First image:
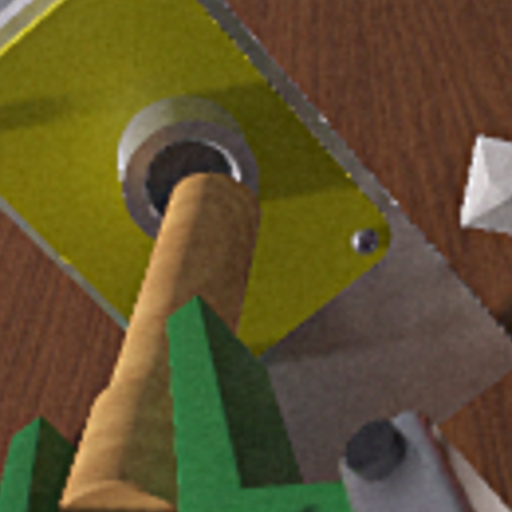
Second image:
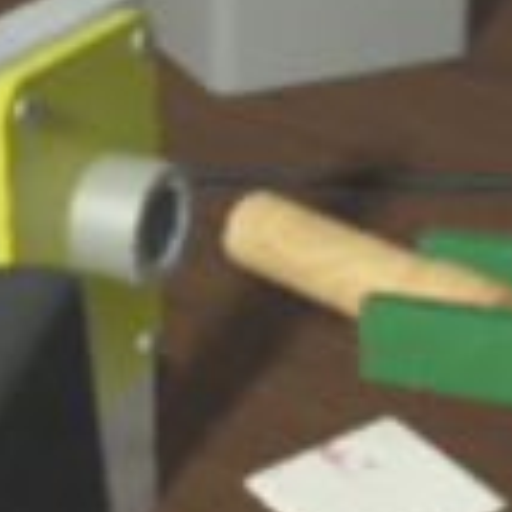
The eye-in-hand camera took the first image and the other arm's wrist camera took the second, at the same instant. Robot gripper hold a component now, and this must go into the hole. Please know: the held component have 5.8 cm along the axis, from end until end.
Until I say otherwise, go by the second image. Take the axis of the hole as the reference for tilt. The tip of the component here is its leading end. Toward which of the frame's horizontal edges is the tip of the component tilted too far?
Toward the top edge
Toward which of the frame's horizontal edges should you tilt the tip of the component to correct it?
Toward the bottom edge
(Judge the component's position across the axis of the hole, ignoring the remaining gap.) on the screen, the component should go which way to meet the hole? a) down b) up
a
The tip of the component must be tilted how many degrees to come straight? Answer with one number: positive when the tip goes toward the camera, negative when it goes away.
+19°
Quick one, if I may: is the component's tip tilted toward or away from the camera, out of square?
Away
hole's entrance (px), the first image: [191, 184]
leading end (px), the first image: [215, 210]
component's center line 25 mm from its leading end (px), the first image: [185, 324]
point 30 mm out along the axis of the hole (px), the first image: [216, 268]
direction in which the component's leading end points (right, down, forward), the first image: [0.17, -0.53, 0.83]
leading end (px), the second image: [254, 228]
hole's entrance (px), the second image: [165, 224]
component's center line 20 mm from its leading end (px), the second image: [333, 262]
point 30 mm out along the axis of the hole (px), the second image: [316, 253]
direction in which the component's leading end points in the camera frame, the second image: [-0.80, -0.23, 0.55]
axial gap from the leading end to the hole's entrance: 16.4 mm
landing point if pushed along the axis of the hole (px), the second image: [173, 212]
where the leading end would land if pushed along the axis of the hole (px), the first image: [201, 169]
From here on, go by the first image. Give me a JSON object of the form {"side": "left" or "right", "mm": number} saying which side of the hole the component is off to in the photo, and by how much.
{"side": "right", "mm": 2.4}
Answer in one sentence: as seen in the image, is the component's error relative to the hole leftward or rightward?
Its error is rightward.
